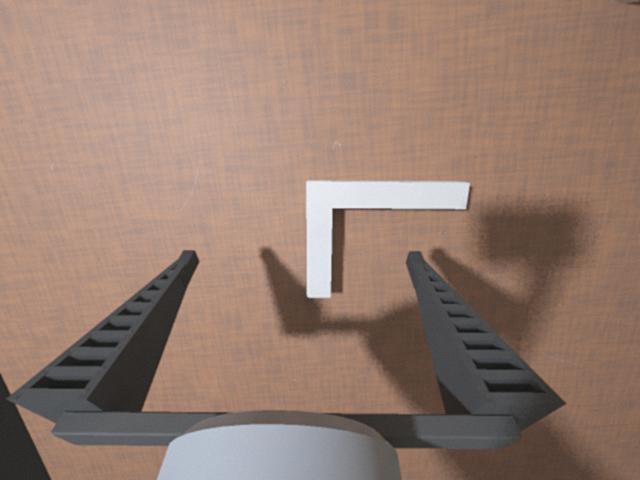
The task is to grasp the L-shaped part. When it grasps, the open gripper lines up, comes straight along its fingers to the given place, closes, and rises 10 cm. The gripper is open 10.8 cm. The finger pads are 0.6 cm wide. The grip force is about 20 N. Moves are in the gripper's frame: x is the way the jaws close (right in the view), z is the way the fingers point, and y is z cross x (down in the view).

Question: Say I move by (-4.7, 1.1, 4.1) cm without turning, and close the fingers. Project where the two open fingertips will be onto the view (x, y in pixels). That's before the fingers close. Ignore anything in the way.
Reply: (154, 223) and (317, 224)

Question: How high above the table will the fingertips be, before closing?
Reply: 1.0 cm

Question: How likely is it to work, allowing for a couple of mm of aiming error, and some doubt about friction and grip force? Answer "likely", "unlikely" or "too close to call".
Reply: unlikely

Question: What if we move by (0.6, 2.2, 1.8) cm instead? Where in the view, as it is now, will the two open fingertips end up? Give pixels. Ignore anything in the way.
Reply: (227, 260) and (401, 261)

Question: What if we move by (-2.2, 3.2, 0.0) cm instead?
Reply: (177, 294) and (358, 295)

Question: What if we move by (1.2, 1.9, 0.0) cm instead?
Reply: (229, 279) and (421, 280)
